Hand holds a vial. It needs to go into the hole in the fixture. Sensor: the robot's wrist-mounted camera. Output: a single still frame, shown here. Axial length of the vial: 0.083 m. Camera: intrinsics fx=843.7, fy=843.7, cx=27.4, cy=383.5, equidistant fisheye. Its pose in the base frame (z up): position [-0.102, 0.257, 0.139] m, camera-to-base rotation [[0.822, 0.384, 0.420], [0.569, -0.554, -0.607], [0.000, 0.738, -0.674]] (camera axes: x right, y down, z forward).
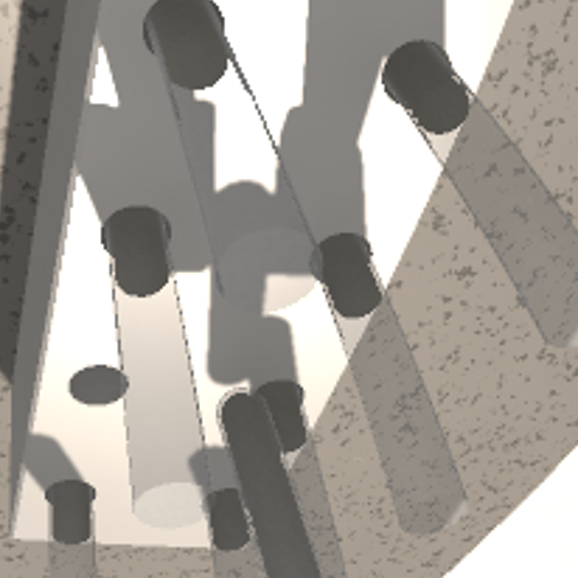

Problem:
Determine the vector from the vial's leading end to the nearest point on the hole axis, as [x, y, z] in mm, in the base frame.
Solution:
[-17.7, -14.4, 0.0]
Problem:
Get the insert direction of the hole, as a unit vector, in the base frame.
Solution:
[0.00, 0.00, -1.00]
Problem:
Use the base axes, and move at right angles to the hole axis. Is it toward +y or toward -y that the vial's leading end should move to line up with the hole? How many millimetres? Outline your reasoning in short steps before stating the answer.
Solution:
Move to the right ≈ -22.6 mm, along [0.68, 0.73, 0.00]
Move away from the viewer ≈ -3.3 mm, along [0.73, -0.68, 0.00]
y: -22.6 × 0.73 + -3.3 × -0.68 = -14.3 mm
Final answer: 14.3 mm -y
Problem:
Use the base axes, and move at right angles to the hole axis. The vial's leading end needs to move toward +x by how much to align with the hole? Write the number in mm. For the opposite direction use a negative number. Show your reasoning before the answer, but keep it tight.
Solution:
Move to the right ≈ -22.6 mm, along [0.68, 0.73, 0.00]
Move away from the viewer ≈ -3.3 mm, along [0.73, -0.68, 0.00]
x: -22.6 × 0.68 + -3.3 × 0.73 = -17.8 mm
Final answer: -17.8
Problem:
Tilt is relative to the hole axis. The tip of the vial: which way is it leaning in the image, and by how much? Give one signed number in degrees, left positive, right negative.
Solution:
5°
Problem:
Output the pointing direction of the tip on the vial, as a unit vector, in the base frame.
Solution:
[-0.03, -0.08, -1.00]
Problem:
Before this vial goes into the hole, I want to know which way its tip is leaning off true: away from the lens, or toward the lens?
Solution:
Away from the lens
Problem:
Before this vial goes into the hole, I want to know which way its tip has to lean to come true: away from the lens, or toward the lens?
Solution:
Toward the lens
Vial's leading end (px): (235, 395)
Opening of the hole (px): (98, 385)
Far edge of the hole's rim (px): (103, 405)
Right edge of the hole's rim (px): (128, 381)
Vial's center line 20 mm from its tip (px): (267, 489)
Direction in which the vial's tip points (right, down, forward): [-0.07, -0.70, 0.71]
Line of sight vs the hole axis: 48°
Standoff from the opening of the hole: 3.7 mm
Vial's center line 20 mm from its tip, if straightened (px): (256, 494)
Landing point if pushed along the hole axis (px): (232, 379)
